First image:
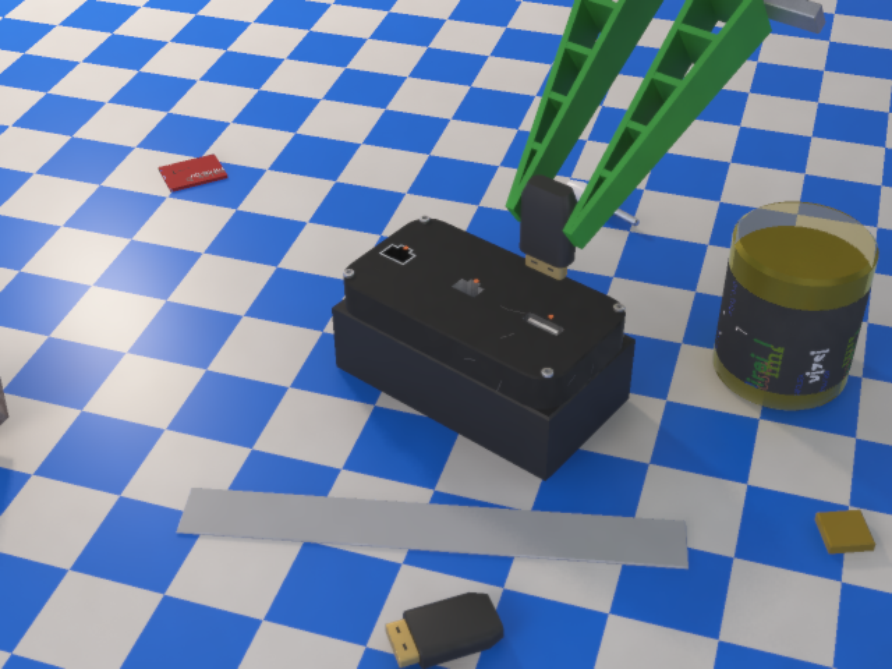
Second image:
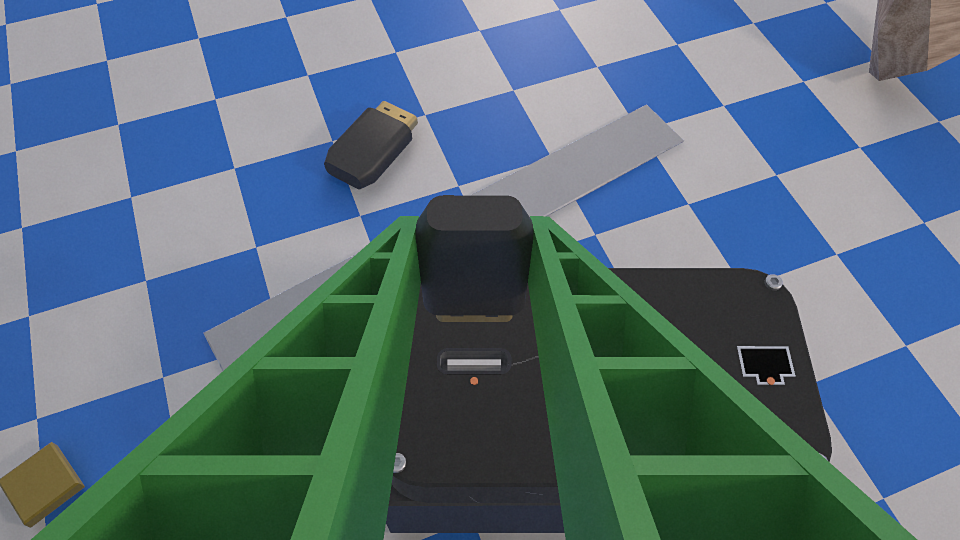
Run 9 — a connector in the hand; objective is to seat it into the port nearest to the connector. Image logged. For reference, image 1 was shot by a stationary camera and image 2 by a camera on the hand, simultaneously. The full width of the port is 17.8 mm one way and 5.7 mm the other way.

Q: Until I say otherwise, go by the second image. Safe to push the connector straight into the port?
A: Yes. It's lined up and straight, so guide it straight in.

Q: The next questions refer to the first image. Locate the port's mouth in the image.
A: (543, 324)

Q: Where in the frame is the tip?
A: (546, 269)

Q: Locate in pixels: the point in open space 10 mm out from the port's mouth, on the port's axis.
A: (544, 304)

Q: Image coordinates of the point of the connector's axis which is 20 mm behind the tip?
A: (548, 227)

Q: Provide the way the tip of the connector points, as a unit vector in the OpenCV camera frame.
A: [0.01, 0.77, 0.64]

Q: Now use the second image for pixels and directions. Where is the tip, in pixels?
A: (474, 311)

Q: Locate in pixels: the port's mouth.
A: (474, 361)

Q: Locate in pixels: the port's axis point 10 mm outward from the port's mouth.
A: (474, 344)

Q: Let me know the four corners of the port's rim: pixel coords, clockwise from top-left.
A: (440, 351), (507, 351), (508, 371), (439, 371)

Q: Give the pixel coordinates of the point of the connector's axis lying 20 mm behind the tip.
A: (474, 266)

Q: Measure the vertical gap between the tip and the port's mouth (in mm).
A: 27

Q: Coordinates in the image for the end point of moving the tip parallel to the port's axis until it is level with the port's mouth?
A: (474, 361)

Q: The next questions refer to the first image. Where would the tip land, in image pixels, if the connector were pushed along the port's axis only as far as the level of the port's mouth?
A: (543, 324)
